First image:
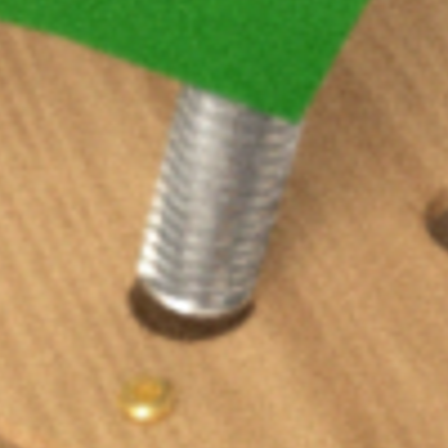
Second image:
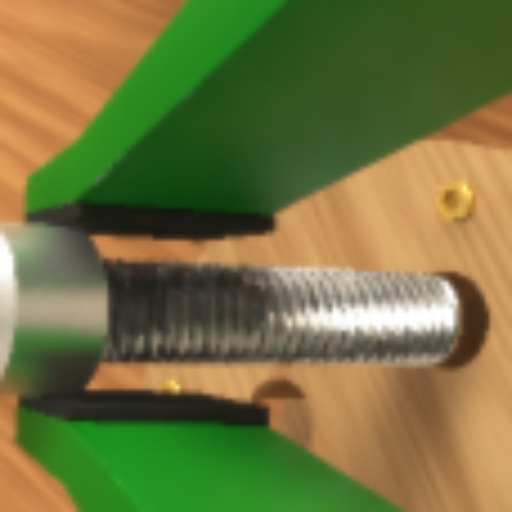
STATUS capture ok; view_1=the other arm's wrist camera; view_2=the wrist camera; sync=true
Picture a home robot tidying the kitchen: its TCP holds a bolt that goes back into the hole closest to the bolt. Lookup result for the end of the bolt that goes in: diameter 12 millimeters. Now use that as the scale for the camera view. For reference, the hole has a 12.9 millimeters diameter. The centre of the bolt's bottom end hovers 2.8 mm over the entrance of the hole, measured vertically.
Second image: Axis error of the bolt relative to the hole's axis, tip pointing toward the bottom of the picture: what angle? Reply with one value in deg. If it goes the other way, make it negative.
-1
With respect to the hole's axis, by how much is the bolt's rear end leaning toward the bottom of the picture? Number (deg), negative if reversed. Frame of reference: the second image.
1
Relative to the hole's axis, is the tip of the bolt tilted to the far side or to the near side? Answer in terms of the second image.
near side
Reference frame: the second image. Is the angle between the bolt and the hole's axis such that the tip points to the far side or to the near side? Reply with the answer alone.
near side
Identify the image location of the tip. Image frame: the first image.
x=195, y=276
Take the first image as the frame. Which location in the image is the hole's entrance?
x=192, y=297
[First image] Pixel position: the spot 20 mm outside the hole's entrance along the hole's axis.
x=185, y=136
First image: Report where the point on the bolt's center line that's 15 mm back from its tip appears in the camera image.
x=227, y=160
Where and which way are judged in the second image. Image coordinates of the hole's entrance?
x=445, y=320
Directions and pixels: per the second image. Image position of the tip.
x=430, y=319
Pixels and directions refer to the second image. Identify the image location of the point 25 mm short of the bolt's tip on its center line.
x=271, y=315
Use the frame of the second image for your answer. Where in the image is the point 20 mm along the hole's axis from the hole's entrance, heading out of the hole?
x=348, y=314
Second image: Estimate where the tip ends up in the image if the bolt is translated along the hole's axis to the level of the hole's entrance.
x=442, y=320
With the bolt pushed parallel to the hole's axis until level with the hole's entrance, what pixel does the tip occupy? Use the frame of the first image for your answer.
x=196, y=297
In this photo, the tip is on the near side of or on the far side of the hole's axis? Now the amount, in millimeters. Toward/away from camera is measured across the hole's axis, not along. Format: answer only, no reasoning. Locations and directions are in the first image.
0 mm
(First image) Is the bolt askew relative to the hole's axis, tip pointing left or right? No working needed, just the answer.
left
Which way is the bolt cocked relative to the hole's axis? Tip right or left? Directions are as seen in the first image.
left
